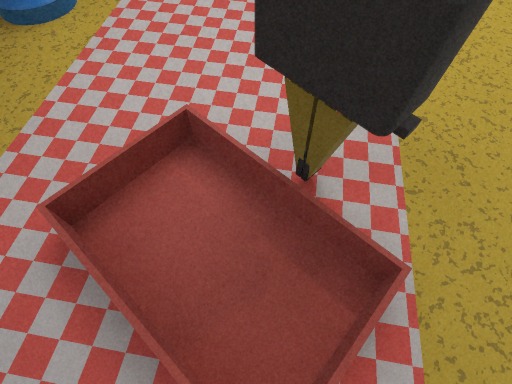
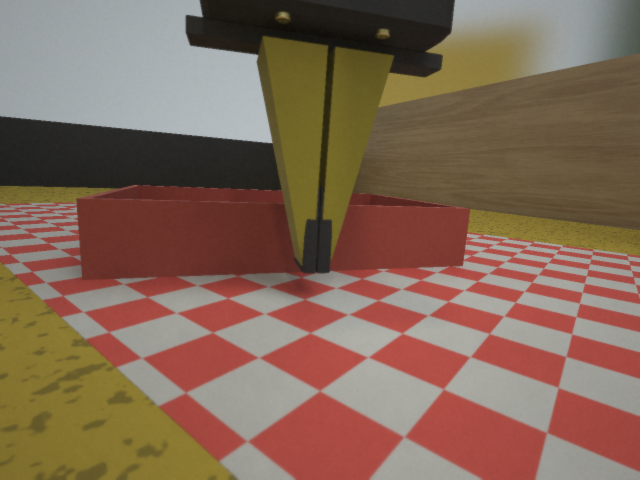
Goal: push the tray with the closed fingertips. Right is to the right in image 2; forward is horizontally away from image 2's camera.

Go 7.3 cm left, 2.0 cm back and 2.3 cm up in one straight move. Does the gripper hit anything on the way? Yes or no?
No
